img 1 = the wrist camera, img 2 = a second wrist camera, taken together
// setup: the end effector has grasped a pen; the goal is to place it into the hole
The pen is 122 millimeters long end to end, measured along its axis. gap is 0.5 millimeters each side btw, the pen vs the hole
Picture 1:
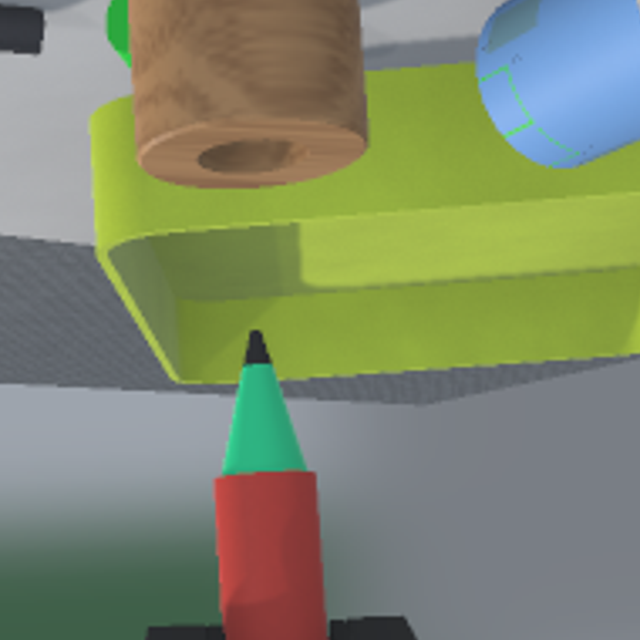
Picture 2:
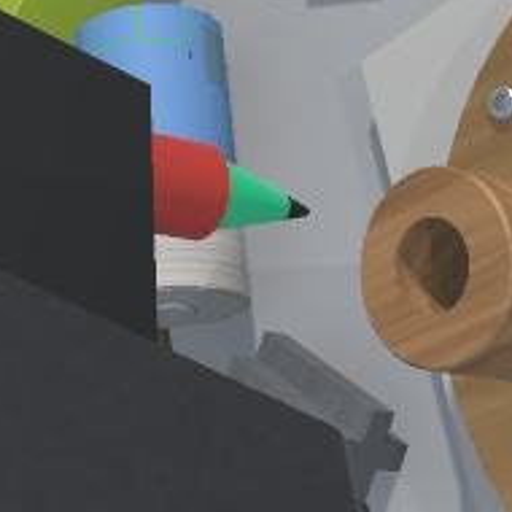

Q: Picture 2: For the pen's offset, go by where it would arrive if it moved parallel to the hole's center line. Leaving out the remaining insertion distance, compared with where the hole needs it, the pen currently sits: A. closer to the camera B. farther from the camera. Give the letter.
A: B
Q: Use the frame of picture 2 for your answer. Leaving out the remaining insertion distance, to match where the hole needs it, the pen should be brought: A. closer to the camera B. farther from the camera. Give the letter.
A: A
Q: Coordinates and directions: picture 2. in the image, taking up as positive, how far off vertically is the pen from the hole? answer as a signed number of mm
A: +3.4 mm
